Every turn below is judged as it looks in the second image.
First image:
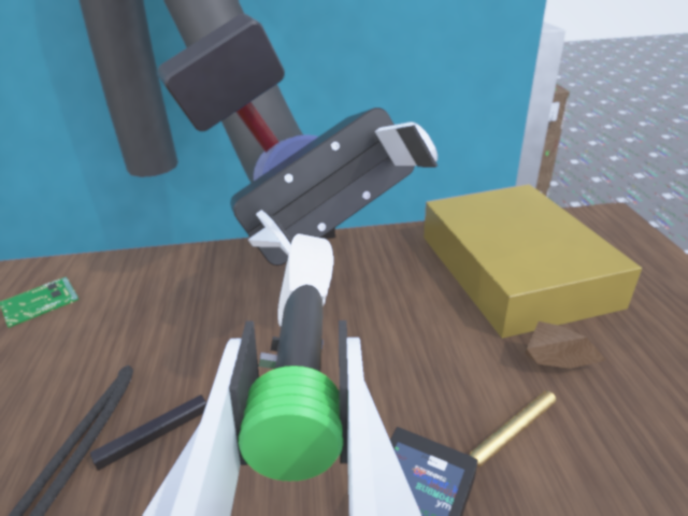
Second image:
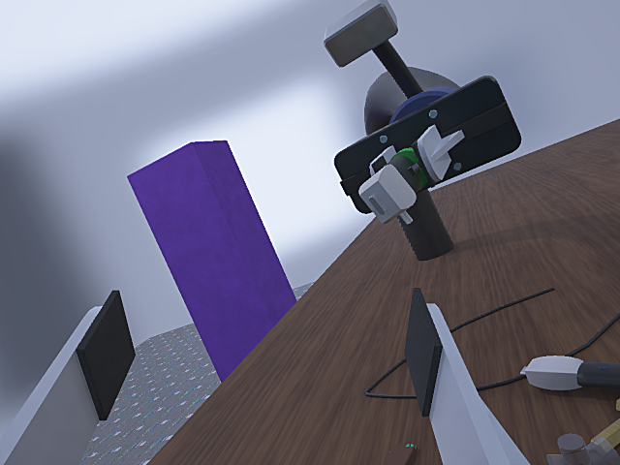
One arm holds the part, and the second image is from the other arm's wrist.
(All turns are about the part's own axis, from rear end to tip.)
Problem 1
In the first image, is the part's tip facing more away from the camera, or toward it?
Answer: away
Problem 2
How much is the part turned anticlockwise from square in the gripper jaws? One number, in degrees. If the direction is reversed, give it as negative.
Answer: 13
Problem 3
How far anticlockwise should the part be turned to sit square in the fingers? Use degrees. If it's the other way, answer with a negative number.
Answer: -13
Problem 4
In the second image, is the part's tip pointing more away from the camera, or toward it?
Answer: toward
